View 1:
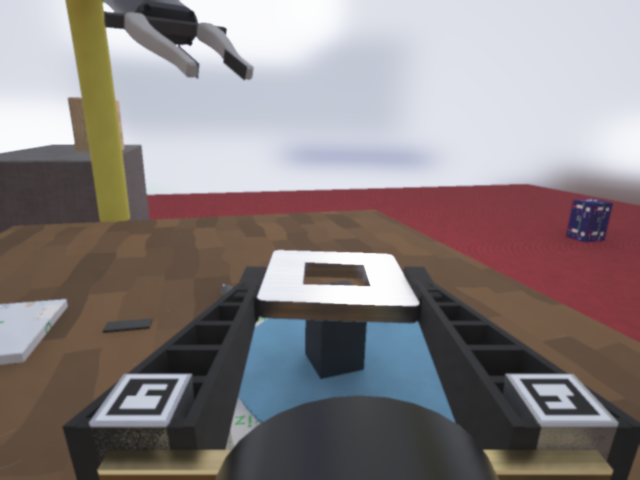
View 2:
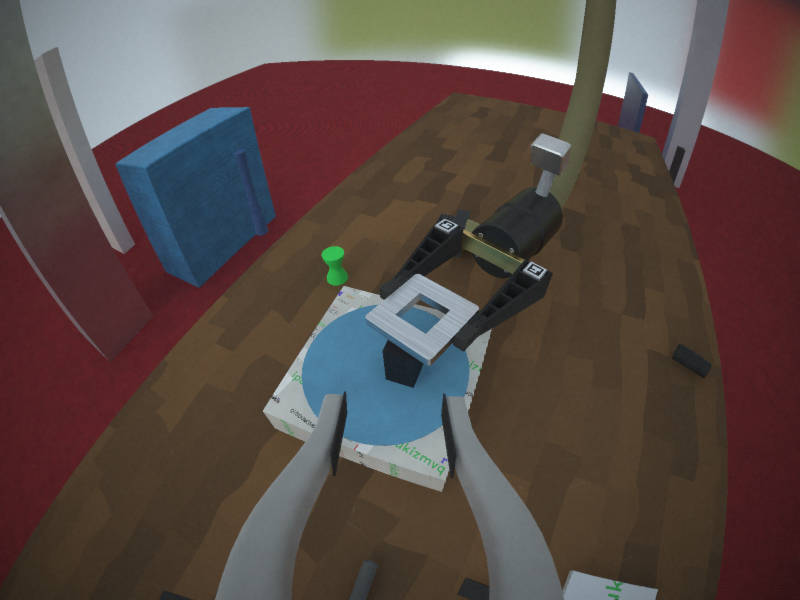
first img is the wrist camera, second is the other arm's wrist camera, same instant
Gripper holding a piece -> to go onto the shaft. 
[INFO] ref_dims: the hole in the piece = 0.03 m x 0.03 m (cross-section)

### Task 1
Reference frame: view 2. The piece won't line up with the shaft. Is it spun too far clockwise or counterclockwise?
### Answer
It's spun 21° too far clockwise.

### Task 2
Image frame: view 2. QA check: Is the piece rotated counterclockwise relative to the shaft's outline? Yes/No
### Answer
No

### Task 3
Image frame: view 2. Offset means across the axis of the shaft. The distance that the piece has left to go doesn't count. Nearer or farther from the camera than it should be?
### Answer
farther

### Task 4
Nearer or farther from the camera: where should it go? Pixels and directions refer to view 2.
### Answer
nearer

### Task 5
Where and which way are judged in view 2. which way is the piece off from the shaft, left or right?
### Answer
right

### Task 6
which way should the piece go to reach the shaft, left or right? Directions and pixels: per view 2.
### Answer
left

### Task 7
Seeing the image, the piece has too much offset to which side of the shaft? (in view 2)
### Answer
The right
